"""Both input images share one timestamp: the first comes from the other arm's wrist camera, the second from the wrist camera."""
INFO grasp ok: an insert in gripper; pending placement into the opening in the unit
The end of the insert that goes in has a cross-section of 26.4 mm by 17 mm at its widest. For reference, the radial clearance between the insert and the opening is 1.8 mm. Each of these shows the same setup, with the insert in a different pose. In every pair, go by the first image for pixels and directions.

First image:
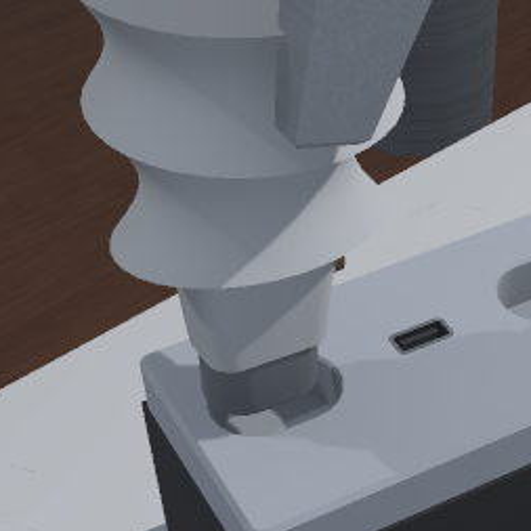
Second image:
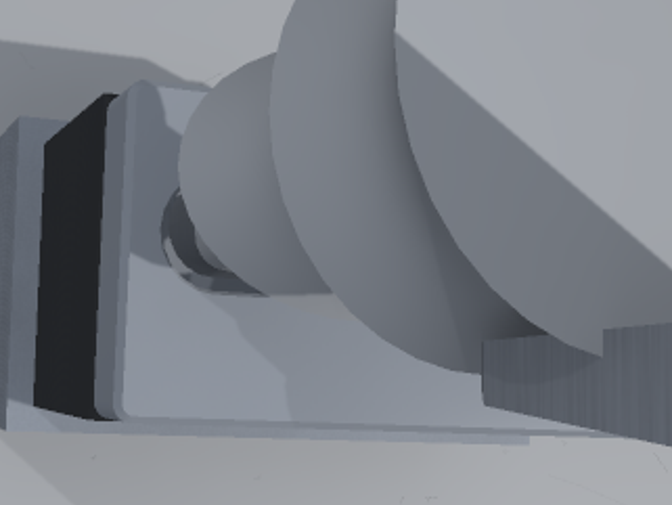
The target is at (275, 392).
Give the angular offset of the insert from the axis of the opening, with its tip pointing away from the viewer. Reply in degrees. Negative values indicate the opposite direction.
-5
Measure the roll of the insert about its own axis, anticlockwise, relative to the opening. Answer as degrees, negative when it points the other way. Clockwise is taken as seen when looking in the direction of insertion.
1
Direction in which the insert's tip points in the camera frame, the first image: [-0.04, 0.67, 0.74]

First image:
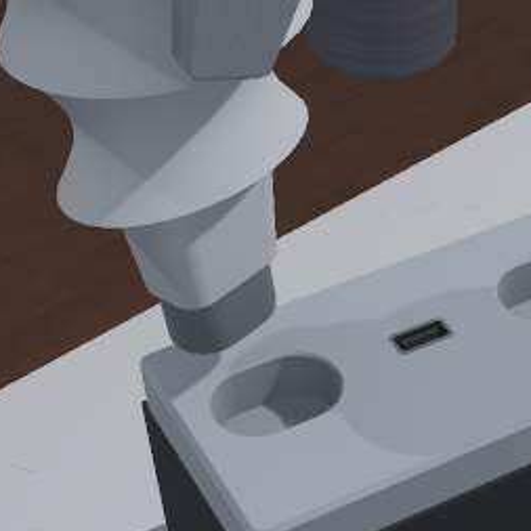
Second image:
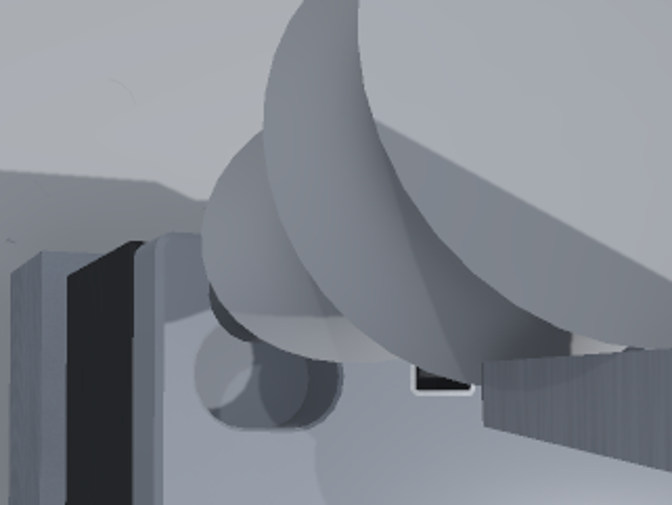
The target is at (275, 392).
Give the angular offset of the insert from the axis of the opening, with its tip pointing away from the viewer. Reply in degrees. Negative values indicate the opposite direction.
-6
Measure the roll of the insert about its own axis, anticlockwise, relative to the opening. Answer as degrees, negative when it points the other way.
20
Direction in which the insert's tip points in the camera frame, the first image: [0.08, 0.66, 0.75]

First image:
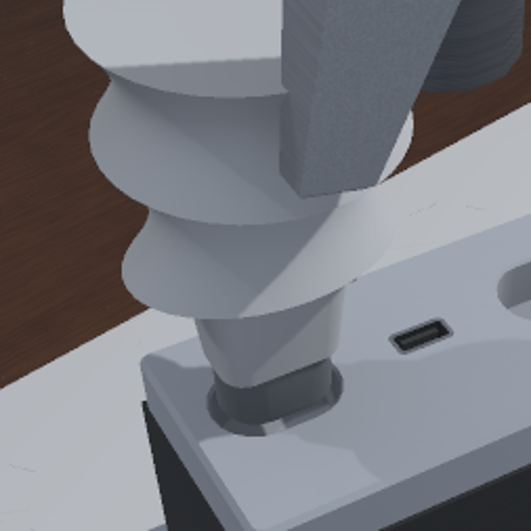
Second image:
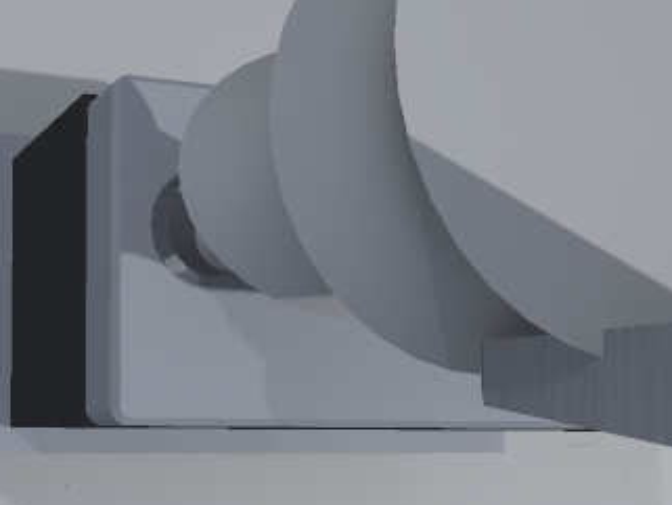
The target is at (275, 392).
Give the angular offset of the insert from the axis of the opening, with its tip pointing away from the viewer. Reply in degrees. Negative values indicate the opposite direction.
0
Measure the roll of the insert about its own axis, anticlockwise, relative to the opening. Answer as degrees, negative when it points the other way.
0
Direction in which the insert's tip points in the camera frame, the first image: [-0.02, 0.60, 0.80]

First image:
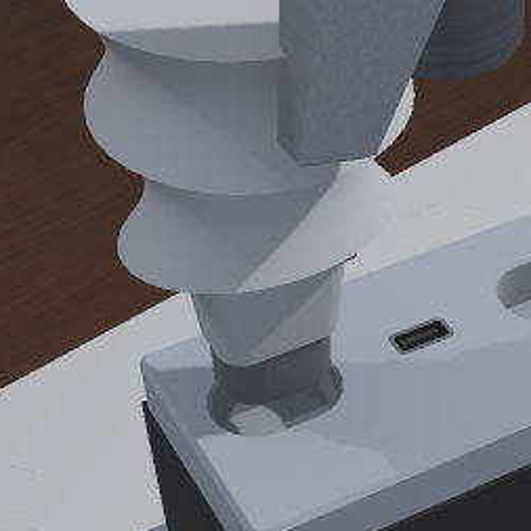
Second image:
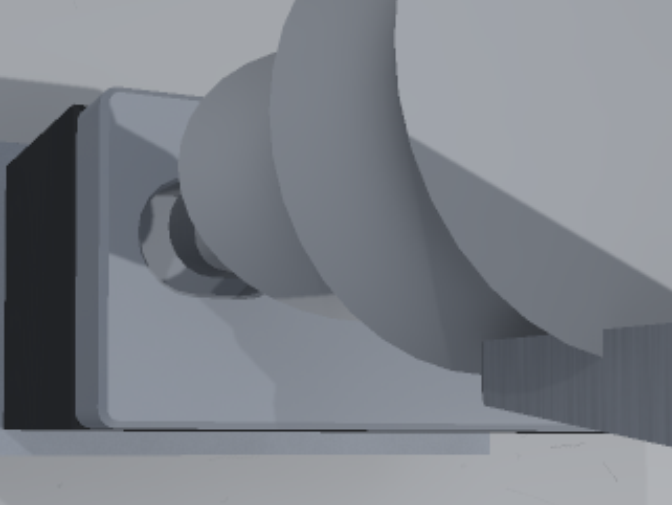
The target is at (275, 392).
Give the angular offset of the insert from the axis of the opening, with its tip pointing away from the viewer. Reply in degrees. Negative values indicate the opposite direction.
0
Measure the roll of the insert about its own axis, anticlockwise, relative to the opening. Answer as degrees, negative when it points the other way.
0
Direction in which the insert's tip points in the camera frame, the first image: [-0.02, 0.60, 0.80]

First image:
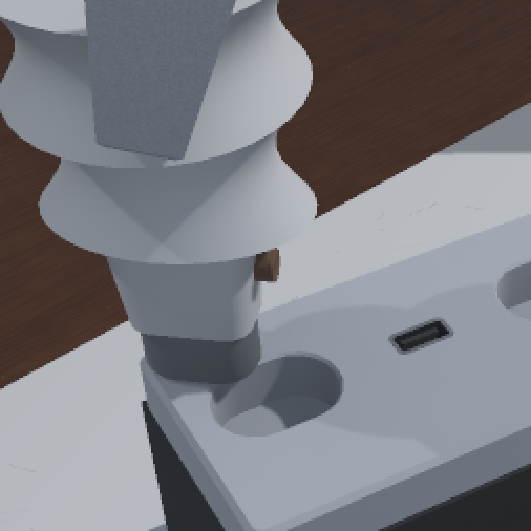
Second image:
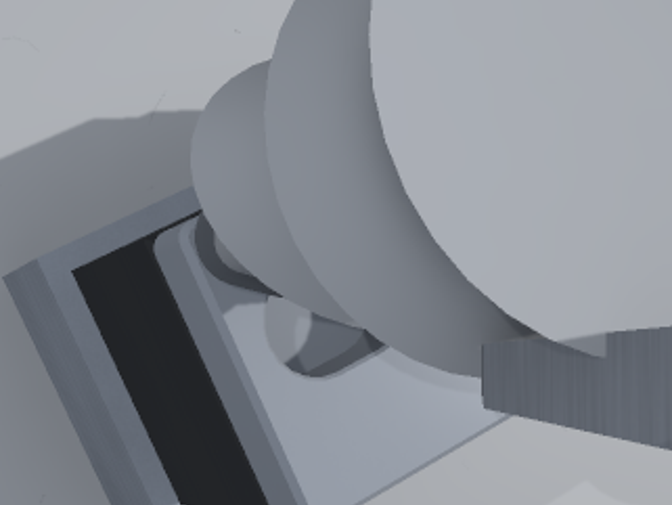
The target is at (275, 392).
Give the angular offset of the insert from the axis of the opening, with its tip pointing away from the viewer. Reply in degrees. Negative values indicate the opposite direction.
-3
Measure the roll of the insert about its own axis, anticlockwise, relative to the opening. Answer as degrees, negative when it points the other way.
-39
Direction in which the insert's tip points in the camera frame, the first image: [0.01, 0.63, 0.77]
